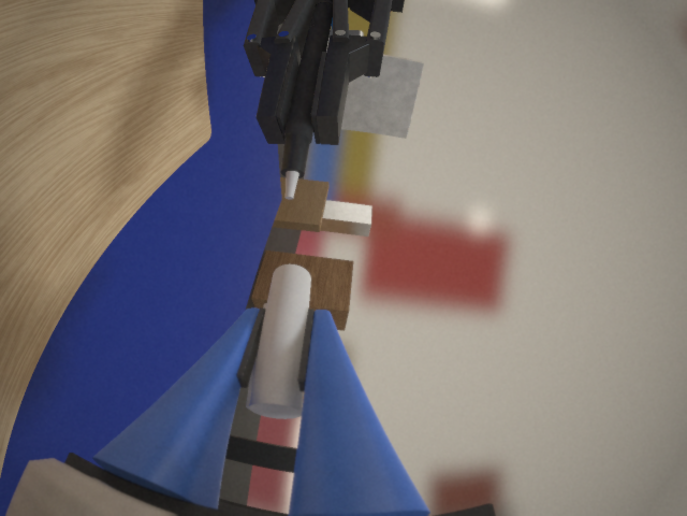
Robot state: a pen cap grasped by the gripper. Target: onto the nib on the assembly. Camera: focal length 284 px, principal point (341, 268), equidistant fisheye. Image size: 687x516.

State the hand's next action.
Tilt the pen cap's rear end 3° right and 39° to the far side, pivoting on its leading end. Move the pen cap 4.0 mm left and 3.9 mm to the near side. Then guide it straight on.
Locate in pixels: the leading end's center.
(292, 277)
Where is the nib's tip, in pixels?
(289, 197)
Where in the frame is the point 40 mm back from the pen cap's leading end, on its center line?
(277, 387)
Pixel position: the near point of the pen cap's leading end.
(294, 263)
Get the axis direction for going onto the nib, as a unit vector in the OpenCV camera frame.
[0.07, -0.99, 0.13]
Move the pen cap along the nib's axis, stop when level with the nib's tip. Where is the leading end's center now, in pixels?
(299, 202)
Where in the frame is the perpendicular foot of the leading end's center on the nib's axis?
(280, 275)
